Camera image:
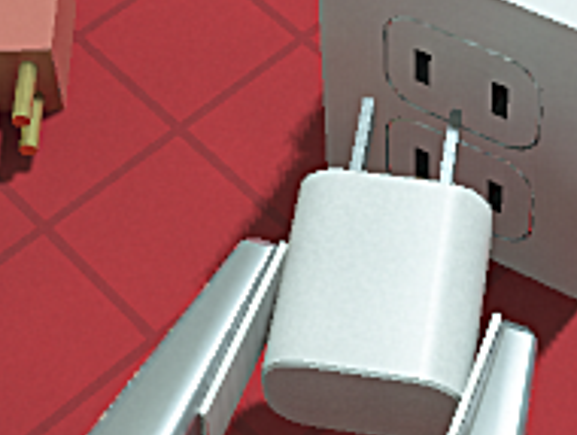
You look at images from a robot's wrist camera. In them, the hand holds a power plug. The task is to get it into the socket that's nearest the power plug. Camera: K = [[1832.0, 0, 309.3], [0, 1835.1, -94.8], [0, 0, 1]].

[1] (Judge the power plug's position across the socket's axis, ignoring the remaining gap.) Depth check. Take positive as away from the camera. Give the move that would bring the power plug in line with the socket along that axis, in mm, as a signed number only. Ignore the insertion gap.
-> -3.5
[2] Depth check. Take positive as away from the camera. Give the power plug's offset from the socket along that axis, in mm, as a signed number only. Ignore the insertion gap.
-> +3.5
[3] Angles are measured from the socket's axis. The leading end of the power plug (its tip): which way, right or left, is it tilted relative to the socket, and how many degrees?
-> Left, 21°
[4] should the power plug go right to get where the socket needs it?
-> yes
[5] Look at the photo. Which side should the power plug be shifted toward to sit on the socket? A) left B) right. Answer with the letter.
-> B
